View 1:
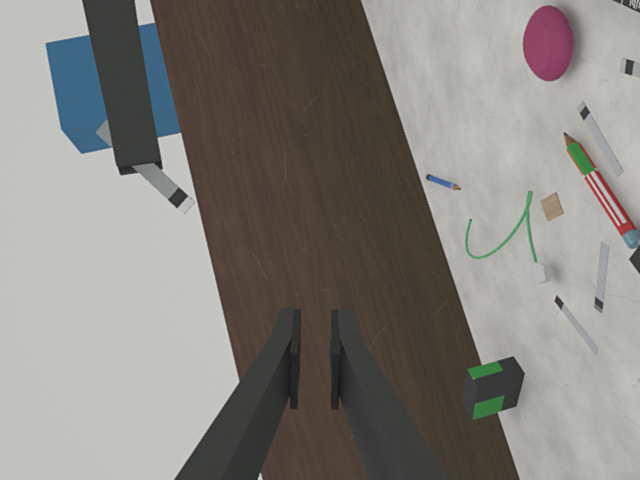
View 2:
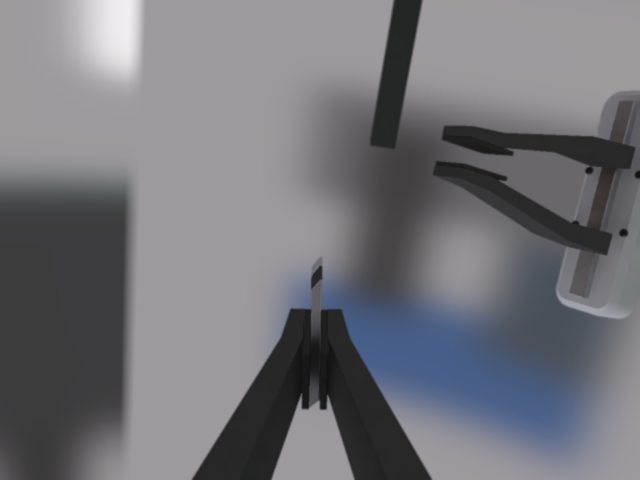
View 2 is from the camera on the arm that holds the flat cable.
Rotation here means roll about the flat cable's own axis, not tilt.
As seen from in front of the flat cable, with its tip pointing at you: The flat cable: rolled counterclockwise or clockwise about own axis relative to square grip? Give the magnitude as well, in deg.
24.0° counterclockwise

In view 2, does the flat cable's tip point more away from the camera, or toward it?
away

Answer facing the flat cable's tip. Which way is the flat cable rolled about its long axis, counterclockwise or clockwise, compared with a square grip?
counterclockwise

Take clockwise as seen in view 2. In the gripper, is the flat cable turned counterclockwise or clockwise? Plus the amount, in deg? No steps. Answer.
24.0° clockwise

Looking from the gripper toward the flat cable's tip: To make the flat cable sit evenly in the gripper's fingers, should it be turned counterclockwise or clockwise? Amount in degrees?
24.0° counterclockwise
